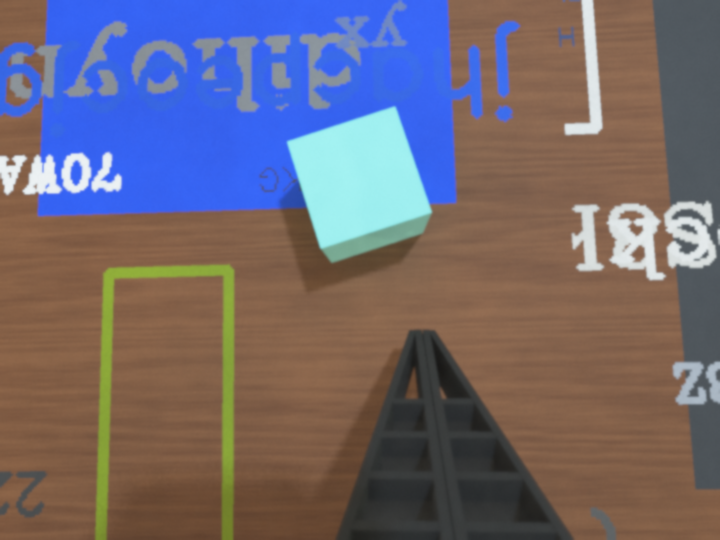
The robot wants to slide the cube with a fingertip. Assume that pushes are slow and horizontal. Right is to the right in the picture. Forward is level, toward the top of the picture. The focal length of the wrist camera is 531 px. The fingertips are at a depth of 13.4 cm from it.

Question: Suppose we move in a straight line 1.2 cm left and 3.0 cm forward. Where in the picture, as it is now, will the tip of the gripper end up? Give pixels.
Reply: (375, 229)

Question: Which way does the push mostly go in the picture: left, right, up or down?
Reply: up

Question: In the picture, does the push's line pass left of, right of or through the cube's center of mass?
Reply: Through it

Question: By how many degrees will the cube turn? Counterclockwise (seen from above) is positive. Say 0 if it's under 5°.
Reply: 0
